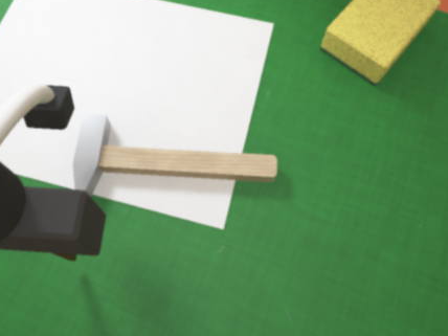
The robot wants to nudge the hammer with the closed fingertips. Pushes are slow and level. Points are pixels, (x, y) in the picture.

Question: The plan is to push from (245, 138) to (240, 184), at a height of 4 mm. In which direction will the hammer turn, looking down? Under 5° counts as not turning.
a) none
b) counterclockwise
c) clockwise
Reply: c
